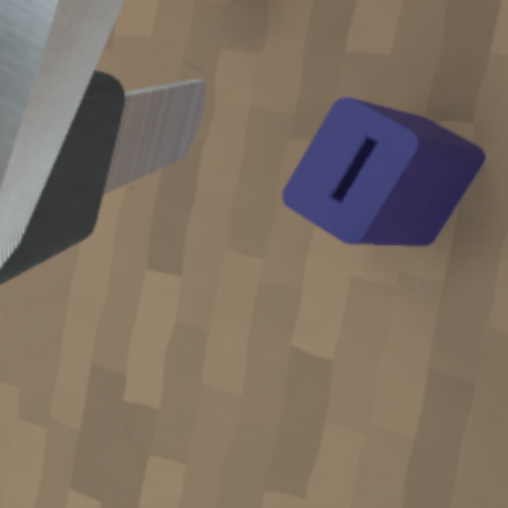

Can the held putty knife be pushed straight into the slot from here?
Not yet. Tilt the held putty knife's rear end 6° toward the top of the picture and 17° further from the camera, pivoting on its tip. Twist it 14° clockwise, as seen from its rear end. Shift the held putty knife 0.53 cm toward the bottom of the picture and 0.46 cm nearer to the camera. Then guide it straight in.
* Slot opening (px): (353, 169)
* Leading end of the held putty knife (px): (199, 115)
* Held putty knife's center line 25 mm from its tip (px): (167, 125)
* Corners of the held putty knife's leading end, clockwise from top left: (200, 103), (204, 104), (198, 128), (194, 127)
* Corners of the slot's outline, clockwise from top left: (366, 137), (375, 142), (340, 202), (330, 196)
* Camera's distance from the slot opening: 28.2 cm
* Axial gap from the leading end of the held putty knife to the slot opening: 6.16 cm
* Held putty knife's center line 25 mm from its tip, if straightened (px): (126, 101)
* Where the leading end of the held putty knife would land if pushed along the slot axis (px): (336, 141)
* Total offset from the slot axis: 0.70 cm
